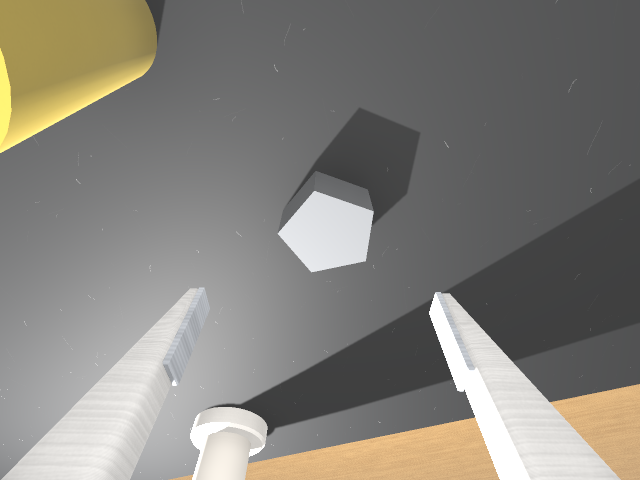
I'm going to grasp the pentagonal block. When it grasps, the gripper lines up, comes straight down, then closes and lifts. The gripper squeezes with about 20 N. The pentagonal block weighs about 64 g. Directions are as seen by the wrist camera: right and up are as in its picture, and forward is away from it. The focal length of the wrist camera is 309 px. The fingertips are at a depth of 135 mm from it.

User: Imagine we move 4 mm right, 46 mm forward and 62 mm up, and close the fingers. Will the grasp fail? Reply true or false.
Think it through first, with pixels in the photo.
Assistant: Open fingertips: (243, 177) and (409, 180)
Their height above the table: 19 mm
Way in: clear.
The fingers overlap it by 11 mm from their tips.
They only catch its edge, so the first finger pushes it aside.
Answer: true
